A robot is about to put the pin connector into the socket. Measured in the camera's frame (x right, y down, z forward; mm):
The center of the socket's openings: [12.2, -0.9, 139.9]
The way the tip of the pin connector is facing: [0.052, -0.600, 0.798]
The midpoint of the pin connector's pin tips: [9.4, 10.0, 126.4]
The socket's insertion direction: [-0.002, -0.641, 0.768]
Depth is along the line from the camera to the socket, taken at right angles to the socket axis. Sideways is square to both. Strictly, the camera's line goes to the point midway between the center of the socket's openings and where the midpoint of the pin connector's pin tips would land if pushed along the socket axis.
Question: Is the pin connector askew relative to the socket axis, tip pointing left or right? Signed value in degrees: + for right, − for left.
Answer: 3

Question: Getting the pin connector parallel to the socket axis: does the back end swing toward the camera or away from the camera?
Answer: away

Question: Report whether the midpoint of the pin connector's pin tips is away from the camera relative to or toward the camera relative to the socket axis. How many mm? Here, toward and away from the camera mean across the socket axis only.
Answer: toward, 1 mm

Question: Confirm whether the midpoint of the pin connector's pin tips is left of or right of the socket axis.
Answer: left
